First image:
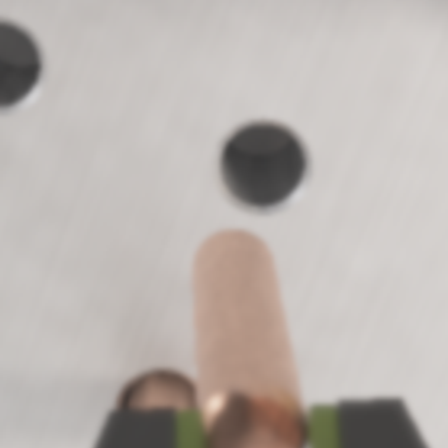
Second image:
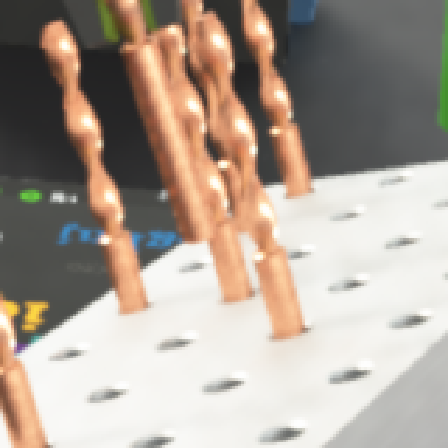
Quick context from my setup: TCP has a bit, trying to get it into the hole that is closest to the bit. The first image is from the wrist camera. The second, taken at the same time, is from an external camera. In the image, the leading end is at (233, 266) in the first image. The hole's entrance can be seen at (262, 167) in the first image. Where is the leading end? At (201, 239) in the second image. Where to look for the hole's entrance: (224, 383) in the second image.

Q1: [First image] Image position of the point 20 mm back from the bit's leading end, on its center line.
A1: (242, 342)

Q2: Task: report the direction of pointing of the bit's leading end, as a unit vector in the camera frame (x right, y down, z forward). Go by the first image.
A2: [-0.08, -0.20, 0.98]

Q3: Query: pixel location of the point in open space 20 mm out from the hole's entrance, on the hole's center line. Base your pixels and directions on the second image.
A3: (196, 284)

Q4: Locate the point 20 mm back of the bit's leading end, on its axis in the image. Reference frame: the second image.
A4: (168, 138)

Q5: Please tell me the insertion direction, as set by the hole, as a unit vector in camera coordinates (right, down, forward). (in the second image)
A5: [0.26, 0.94, 0.23]

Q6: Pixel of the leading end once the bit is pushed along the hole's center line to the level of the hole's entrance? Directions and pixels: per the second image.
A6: (240, 378)

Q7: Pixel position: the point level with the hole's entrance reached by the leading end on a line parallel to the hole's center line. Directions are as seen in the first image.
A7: (232, 178)

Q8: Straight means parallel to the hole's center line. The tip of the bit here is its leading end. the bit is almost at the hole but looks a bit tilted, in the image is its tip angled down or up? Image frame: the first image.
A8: its tip is angled down.

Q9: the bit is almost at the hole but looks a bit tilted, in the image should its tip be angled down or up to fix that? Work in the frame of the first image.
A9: its tip should be angled up.

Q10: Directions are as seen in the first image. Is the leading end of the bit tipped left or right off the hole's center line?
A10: left

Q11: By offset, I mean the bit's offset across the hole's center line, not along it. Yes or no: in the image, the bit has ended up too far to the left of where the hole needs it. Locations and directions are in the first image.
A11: Yes

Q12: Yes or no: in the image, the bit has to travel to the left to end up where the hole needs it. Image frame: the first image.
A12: No

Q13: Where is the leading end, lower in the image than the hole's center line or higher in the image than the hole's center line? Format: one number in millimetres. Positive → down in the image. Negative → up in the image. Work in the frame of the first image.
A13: 1.1

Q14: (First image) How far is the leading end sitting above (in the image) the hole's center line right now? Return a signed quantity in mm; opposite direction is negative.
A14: -1.1

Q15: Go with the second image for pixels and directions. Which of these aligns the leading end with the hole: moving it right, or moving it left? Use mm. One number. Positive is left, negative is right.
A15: 3.1

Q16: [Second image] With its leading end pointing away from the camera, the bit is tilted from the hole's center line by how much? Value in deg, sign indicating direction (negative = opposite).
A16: 1.5
